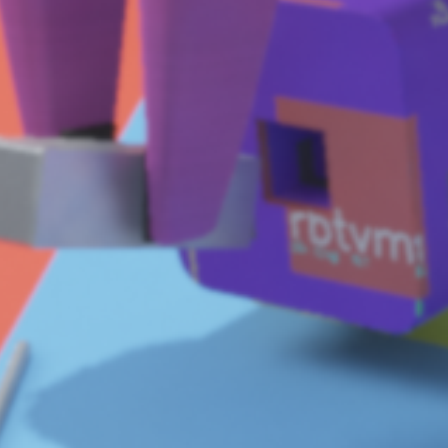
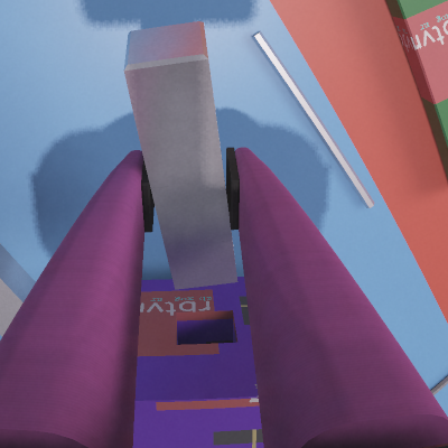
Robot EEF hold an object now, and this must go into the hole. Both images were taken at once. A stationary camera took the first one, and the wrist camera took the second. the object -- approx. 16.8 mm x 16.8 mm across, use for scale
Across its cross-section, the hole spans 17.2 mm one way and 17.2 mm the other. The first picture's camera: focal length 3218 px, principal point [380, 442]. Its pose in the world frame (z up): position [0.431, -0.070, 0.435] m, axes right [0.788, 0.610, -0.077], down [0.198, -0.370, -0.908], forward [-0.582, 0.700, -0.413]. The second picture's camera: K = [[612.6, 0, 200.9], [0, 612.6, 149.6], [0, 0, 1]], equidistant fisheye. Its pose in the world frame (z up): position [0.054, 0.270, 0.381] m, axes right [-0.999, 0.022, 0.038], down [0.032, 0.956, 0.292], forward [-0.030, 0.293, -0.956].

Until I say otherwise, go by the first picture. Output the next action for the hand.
Swing the object's rear end 14° toward the bottom of the picture and 16° further from the camera, pivoting on its tip. Shift the object 0.0011 m toward the bottom of the picture. Then guide it straight in.
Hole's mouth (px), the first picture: [293, 166]
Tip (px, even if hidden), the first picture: [220, 196]
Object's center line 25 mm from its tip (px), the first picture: [144, 195]
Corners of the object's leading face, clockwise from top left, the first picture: [191, 150], [259, 162], [248, 243], [181, 230]
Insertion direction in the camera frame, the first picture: [0.61, -0.37, 0.70]
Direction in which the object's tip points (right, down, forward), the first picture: [0.50, -0.05, 0.86]
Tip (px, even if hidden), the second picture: [205, 264]
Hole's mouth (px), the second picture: [205, 327]
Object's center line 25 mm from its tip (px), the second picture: [192, 198]
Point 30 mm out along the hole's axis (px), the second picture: [203, 234]
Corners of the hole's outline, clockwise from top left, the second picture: [176, 312], [232, 310], [237, 342], [176, 344]
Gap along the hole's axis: 0.0214 m
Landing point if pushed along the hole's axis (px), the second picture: [206, 329]
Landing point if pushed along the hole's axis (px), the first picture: [292, 160]
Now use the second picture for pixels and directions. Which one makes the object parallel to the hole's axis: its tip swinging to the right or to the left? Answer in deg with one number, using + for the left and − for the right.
6
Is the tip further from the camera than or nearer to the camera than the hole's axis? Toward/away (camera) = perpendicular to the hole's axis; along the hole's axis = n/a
Nearer
